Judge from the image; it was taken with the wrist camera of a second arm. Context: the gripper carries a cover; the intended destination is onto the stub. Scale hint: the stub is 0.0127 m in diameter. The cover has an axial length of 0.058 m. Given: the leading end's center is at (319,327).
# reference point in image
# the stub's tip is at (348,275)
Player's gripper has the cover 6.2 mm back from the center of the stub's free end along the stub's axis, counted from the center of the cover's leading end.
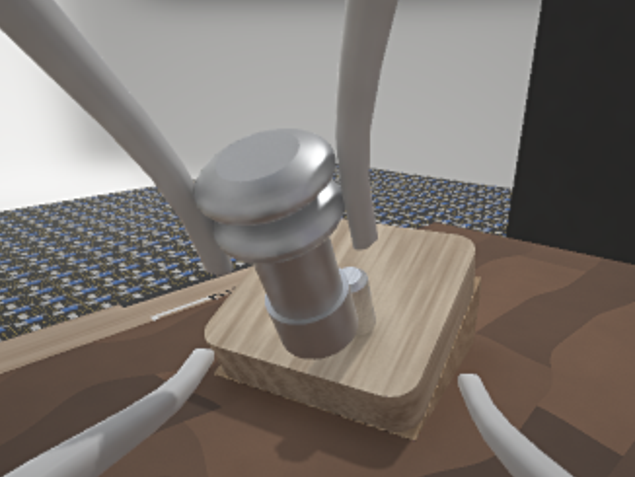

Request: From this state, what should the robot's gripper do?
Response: Move the cover 13.0 mm right and 25.4 mm farther from the camera. Then push it straight on.
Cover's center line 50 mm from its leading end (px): (268,185)
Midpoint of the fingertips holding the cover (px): (291,257)
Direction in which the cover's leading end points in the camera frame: [0.23, 0.65, 0.72]
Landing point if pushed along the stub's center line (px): (323,341)
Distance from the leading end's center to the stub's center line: 28.5 mm
